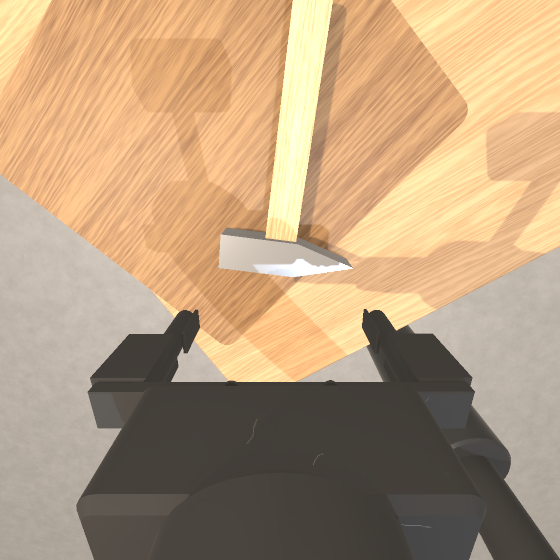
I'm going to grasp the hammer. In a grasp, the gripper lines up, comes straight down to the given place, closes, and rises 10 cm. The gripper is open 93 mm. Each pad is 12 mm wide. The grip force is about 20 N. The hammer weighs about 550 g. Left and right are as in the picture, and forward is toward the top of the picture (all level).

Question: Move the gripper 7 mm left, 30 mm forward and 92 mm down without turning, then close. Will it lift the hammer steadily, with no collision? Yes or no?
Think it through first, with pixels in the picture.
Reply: Open fingertips: [214, 232] and [328, 232]
Their height above the table: 14 mm
Way in: clear.
The fingers overlap it by 14 mm from their tips.
Width at the pads: 60 mm
Once gripped, the pads press on it about 10° from head-on.
Weight: about 550 g
Center of mass: [275, 244], 14 mm horizontally from the middle of where it's gripped
The pads can hold that.
Answer: Yes

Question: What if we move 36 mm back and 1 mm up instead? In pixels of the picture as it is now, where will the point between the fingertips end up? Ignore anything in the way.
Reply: [280, 371]

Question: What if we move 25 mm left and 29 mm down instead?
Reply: [242, 297]
